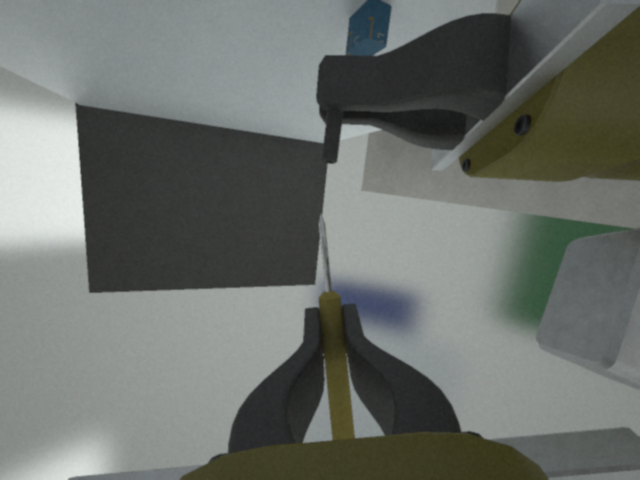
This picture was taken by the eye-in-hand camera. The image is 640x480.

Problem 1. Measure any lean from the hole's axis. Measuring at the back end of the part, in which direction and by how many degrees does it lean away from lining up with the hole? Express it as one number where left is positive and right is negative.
-13°

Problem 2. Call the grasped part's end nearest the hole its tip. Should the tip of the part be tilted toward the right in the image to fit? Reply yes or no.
yes

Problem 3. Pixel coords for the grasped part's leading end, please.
(321, 214)

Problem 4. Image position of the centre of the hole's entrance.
(329, 161)

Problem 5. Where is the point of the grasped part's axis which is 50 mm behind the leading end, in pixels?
(336, 362)

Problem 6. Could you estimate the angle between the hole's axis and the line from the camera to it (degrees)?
73 deg

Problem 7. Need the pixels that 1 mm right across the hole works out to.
3.0

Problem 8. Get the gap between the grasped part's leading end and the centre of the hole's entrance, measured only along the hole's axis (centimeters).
1.76 cm

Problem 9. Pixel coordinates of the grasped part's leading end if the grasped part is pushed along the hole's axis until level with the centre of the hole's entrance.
(327, 162)

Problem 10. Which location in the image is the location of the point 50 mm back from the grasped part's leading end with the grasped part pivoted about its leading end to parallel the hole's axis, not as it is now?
(302, 362)

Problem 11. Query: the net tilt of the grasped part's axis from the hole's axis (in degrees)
13 deg
